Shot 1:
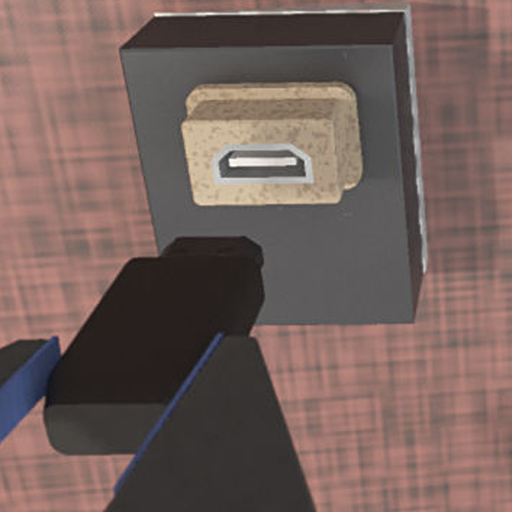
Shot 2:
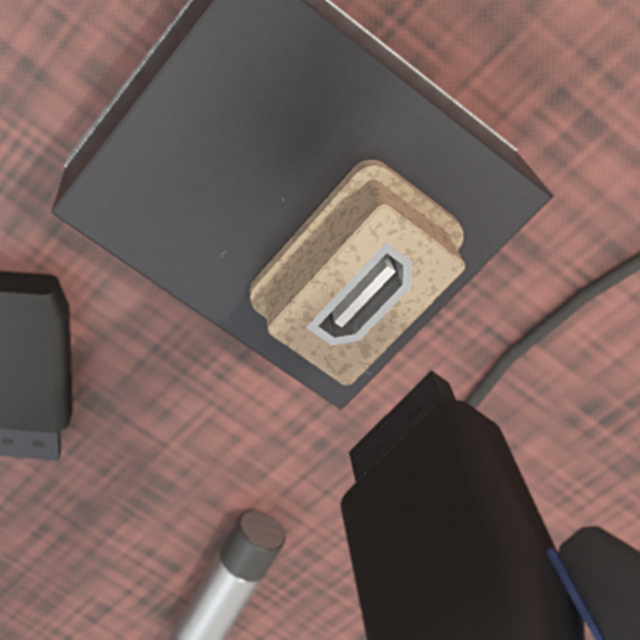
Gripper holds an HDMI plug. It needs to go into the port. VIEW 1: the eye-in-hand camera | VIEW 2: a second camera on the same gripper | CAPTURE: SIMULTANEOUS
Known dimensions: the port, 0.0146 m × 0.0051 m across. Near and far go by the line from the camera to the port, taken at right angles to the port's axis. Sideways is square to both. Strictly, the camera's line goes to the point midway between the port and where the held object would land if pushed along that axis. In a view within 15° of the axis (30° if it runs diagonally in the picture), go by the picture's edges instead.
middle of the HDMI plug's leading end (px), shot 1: (214, 249)
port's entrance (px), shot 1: (261, 163)
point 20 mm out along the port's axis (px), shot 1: (230, 219)
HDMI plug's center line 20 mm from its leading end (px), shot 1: (170, 327)
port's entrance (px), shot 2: (365, 299)
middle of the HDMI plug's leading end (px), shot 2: (403, 420)
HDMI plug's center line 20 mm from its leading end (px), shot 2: (441, 537)
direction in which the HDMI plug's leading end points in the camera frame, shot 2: [0.03, -0.41, 0.91]
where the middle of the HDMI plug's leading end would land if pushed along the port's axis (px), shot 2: (365, 300)
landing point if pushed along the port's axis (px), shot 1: (262, 163)
